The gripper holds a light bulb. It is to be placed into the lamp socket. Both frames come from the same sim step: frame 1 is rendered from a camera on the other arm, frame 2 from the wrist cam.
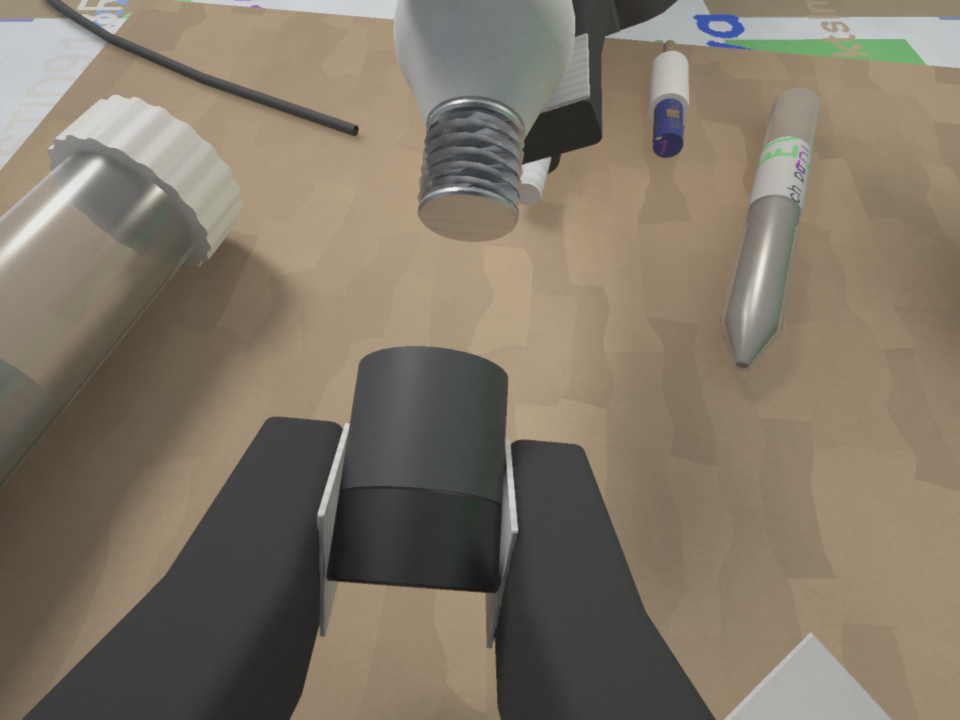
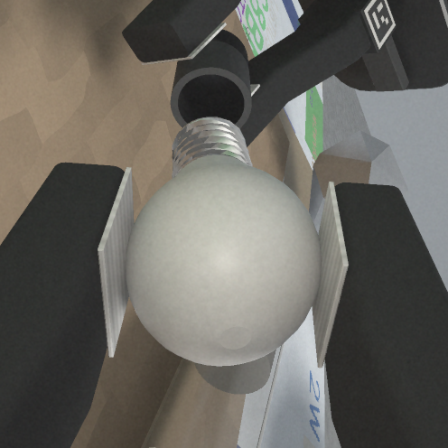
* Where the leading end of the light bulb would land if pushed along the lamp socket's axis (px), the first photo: [453, 373]
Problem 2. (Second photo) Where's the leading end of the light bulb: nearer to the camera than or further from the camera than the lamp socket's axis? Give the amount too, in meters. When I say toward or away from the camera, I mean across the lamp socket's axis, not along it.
Nearer, 0.0028 m
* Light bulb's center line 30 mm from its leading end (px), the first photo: [484, 37]
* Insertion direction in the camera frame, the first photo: [-0.07, 0.92, -0.38]
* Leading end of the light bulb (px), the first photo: [467, 220]
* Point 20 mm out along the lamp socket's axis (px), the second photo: [208, 154]
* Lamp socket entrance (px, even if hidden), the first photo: [433, 375]
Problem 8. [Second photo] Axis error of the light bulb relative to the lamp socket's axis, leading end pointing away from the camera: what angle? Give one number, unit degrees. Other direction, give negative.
+3
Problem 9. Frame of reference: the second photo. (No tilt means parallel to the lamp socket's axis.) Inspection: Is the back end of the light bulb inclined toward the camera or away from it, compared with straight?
The back end is inclined 3° toward the camera.
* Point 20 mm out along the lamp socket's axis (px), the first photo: [448, 235]
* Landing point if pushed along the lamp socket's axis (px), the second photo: [211, 93]
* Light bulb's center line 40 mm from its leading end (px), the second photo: [232, 315]
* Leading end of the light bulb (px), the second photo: [209, 147]
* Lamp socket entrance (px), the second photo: [211, 104]
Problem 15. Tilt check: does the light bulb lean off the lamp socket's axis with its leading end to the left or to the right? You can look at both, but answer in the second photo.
Left
